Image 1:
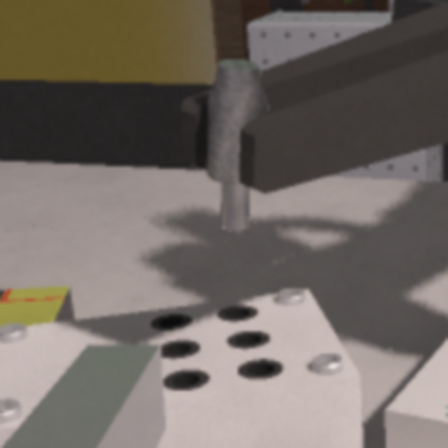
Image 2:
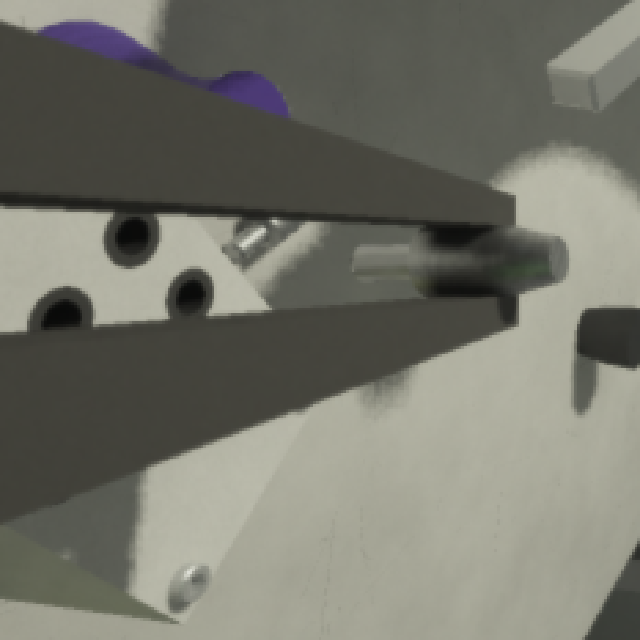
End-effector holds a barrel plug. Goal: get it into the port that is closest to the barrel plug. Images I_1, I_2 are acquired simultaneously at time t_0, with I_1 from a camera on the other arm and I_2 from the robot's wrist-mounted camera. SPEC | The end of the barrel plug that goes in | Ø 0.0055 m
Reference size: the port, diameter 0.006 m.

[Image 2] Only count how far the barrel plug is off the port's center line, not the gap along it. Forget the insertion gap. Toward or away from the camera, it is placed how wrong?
Too far away from the camera
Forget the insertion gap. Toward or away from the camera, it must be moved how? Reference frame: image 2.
Toward the camera
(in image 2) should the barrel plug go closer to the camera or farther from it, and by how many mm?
closer to the camera, 4.1 mm
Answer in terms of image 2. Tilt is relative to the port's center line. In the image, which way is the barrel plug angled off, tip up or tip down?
Tip down
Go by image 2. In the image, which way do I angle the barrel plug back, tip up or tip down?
Tip up
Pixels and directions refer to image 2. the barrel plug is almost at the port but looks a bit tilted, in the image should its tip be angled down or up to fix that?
its tip should be angled up.
